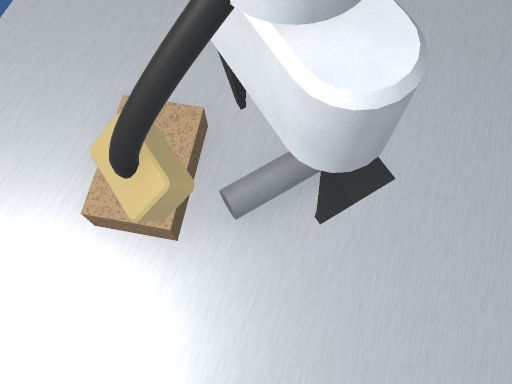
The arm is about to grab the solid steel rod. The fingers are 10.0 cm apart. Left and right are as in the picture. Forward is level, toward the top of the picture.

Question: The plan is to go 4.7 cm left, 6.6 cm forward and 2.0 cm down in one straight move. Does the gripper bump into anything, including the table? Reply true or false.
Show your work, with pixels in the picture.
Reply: Path of the gripper's tip: (278, 159) to (219, 98)
Height above the table: 5.1 cm to 3.1 cm
Nothing is in the way.
Answer: false
